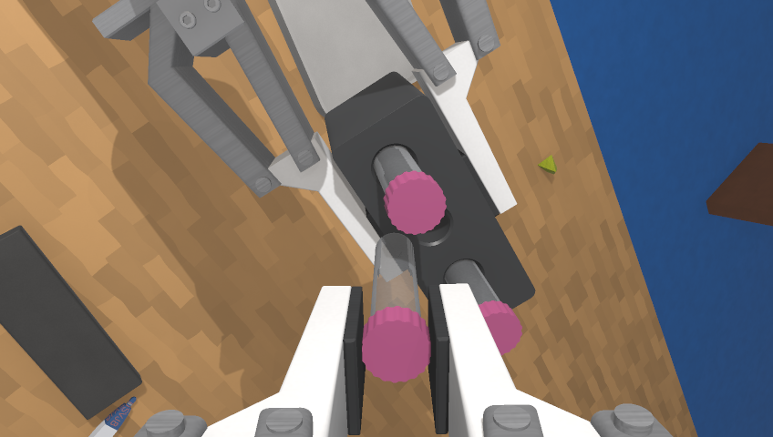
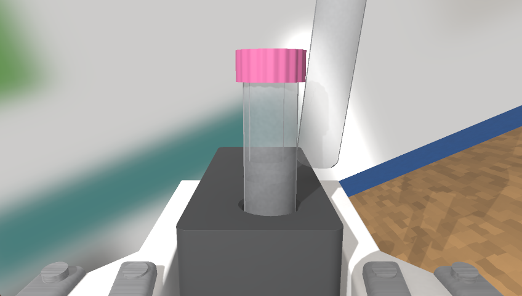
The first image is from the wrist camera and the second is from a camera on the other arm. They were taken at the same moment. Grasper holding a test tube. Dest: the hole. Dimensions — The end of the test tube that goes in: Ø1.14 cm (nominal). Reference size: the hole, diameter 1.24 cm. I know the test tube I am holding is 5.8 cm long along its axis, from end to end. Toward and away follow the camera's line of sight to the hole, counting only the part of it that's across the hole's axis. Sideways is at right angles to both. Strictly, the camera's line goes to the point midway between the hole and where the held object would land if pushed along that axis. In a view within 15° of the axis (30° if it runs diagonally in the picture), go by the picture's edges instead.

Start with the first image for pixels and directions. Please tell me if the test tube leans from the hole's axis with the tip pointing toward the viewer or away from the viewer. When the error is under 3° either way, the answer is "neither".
away

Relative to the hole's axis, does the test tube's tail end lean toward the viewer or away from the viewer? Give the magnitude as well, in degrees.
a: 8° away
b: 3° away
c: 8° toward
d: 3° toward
c

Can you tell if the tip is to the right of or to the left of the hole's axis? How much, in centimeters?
left, 1.32 cm

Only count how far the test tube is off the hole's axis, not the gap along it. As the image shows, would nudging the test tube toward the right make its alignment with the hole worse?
No

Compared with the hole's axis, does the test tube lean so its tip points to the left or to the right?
right

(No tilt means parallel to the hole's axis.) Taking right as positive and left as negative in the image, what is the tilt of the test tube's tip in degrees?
6°

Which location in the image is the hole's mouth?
[431, 225]

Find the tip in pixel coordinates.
[394, 249]

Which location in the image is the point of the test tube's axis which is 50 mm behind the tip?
[395, 332]

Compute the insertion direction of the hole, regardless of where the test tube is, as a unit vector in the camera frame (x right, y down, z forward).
[-0.14, -0.39, 0.91]

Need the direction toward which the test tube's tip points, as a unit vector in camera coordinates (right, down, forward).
[0.01, -0.32, 0.95]

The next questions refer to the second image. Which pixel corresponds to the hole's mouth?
[267, 176]

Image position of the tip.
[316, 161]

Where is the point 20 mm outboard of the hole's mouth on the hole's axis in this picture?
[268, 103]

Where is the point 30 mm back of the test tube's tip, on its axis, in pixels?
[334, 45]

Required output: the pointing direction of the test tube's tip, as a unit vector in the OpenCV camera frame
[-0.09, 0.93, 0.36]

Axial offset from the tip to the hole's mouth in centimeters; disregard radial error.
0.48 cm

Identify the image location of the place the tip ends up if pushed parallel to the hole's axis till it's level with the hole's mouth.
[315, 178]

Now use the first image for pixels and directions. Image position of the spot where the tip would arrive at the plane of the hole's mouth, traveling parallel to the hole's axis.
[391, 243]

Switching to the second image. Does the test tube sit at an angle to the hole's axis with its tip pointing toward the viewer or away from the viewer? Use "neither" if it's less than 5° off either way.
away

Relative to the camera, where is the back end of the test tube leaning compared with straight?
Toward the camera
